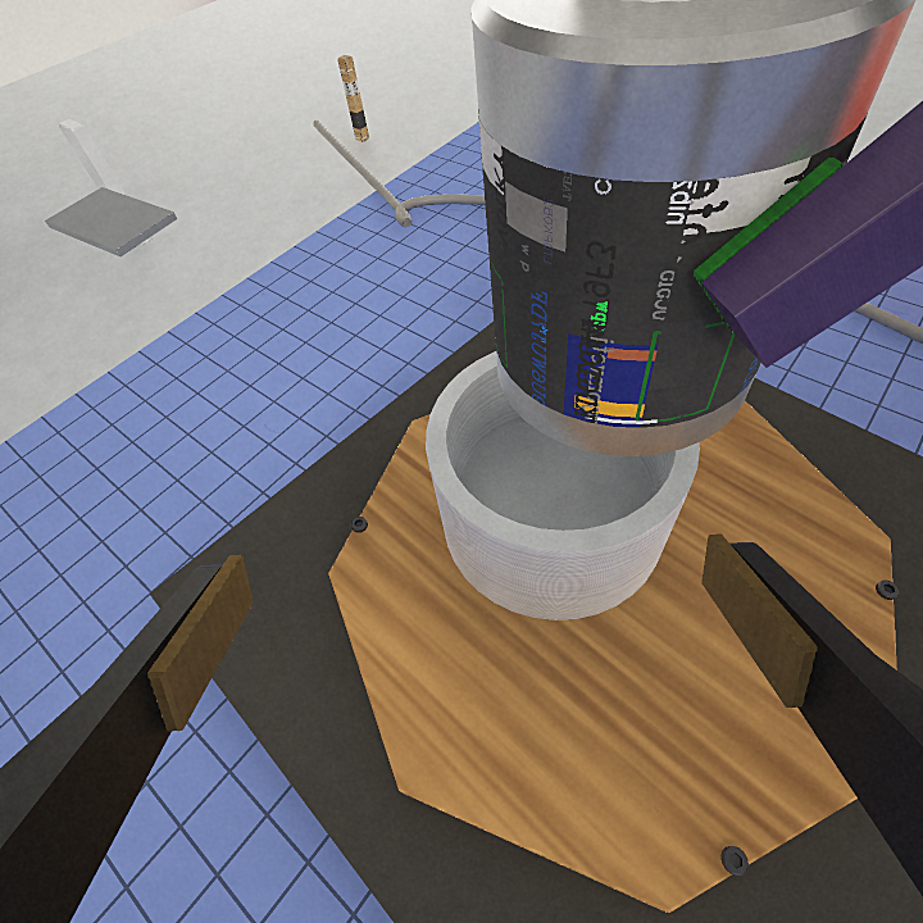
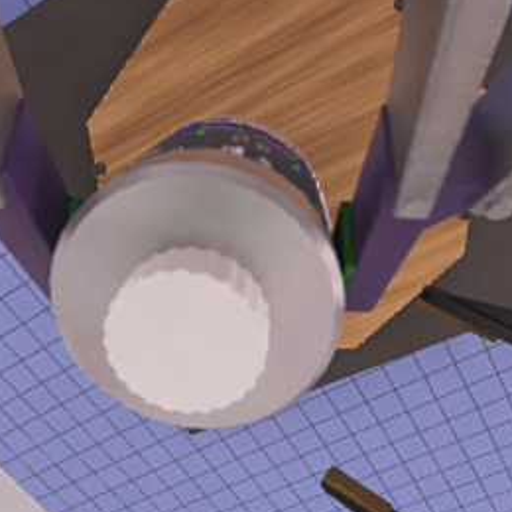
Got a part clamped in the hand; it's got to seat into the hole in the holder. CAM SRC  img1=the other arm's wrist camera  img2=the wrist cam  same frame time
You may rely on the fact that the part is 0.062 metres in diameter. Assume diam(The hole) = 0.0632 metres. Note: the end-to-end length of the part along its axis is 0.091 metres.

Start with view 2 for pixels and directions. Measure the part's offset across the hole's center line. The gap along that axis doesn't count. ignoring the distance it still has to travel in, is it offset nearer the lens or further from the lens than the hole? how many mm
nearer the lens, 15.6 mm
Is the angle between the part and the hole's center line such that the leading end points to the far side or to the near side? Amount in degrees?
near side, 1°
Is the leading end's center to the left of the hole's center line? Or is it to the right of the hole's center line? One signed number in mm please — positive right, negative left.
-3.8
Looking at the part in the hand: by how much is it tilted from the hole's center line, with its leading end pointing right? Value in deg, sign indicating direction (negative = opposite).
1
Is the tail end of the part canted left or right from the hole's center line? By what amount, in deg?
left, 1°
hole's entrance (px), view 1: (558, 430)
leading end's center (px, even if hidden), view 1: (617, 366)
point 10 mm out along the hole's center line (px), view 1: (560, 407)
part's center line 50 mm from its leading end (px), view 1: (648, 169)
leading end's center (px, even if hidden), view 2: (228, 211)
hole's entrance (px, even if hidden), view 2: (233, 240)
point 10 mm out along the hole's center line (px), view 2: (231, 249)
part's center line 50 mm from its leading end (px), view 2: (210, 266)
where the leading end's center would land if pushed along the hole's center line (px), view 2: (231, 199)
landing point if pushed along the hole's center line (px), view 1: (609, 411)
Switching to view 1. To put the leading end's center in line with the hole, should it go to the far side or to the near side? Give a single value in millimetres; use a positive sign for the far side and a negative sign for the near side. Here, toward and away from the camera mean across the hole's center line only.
-9.2
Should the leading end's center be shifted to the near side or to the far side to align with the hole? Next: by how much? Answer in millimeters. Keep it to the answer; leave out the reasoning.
near side, 9.2 mm
